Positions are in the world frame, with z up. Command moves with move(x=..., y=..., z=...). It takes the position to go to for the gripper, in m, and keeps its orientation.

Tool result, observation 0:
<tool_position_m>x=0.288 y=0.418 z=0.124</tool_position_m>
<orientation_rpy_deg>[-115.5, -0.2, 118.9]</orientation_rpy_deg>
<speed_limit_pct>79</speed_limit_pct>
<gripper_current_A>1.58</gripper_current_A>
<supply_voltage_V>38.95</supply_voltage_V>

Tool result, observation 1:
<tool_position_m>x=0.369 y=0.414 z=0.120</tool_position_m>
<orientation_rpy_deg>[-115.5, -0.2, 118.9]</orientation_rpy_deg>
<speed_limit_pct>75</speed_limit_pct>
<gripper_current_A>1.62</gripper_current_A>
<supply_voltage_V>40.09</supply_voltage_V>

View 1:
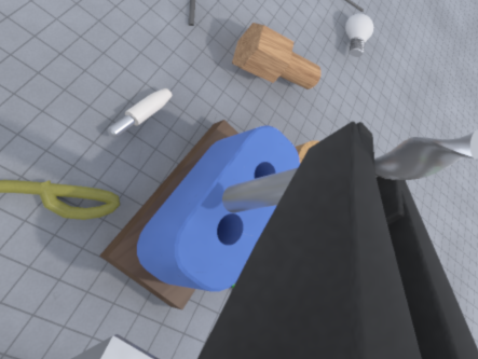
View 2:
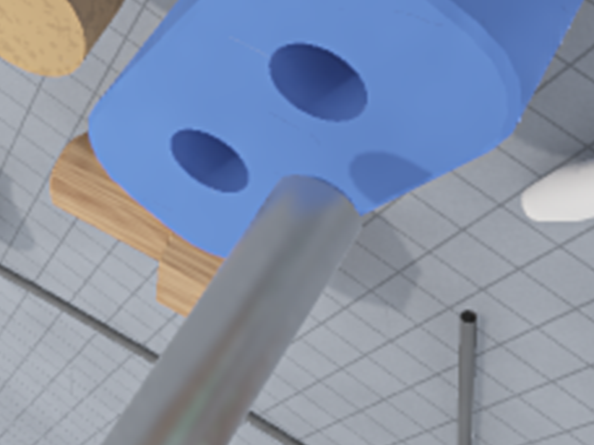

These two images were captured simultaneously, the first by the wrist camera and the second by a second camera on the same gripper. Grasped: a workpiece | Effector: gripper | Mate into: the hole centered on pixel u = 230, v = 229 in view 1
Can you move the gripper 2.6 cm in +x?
move(x=0.395, y=0.414, z=0.120)
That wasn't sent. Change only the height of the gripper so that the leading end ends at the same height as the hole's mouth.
move(x=0.369, y=0.414, z=0.113)
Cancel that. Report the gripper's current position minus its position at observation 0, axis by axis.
x=0.081 y=-0.004 z=-0.004
